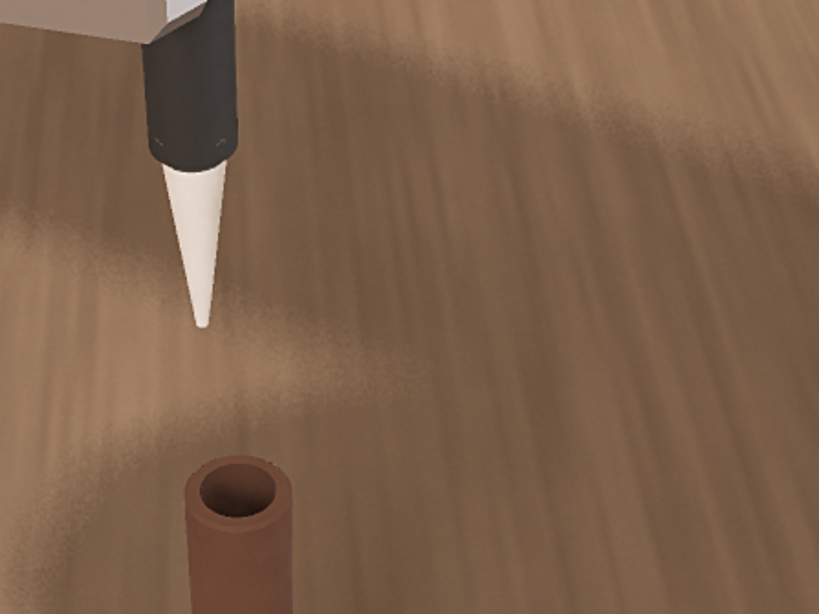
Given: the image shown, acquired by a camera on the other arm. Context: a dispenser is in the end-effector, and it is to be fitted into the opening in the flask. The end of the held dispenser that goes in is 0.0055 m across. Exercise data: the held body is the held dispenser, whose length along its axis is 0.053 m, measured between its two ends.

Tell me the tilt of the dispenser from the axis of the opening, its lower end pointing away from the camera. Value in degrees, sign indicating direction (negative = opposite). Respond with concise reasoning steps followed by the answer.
Lower end at x=202, y=323
20 mm back along its center line: x=192, y=133
If it were straight, that would be at x=192, y=133
The difference has a component of 0.0 px away from the camera
At about 7.03 px/mm, that's 0.0 / 7.03 = 0.0 mm
Its upper end leans asin(0.0 / 20) = 0° that way
Final answer: 0

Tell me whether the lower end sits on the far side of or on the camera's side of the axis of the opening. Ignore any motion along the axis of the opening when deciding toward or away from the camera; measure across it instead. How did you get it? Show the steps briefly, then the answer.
Lower end at x=202, y=323, opening at x=238, y=490
Gap along the axis ≈ 20.0 mm
Pushed straight in, it lands at x=210, y=482
Its miss has a component of 8.8 px away from the camera
Scale that way ≈ 7.31 px/mm
Offset = 8.8 / 7.31 = 1.2 mm
Final answer: far side

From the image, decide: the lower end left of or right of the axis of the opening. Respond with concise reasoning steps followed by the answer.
Lower end at x=202, y=323, opening at x=238, y=490
Gap along the axis ≈ 20.0 mm
Pushed straight in, it lands at x=210, y=482
Its miss has a component of 27.0 px left
Scale that way ≈ 10.33 px/mm
Offset = 27.0 / 10.33 = 2.6 mm
Final answer: left
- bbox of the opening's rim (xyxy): [199, 463, 276, 517]
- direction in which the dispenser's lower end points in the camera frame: [0.07, 0.70, 0.72]
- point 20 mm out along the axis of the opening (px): x=232, y=331
